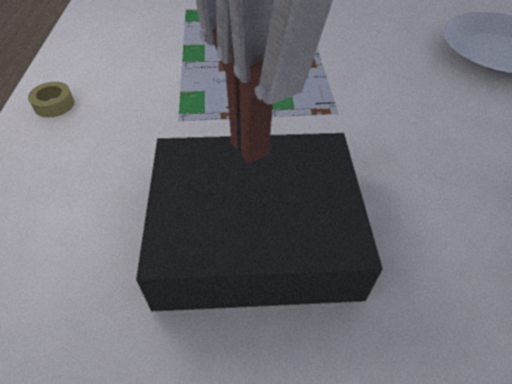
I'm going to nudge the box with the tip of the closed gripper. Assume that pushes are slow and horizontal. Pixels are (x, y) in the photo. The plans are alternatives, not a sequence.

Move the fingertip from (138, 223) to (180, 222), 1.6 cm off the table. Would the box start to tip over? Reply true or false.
false

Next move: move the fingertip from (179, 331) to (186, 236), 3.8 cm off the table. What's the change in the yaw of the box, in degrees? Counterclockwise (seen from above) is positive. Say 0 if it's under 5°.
-20

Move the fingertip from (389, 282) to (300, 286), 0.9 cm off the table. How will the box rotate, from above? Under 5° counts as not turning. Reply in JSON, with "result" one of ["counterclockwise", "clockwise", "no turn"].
{"result": "clockwise"}
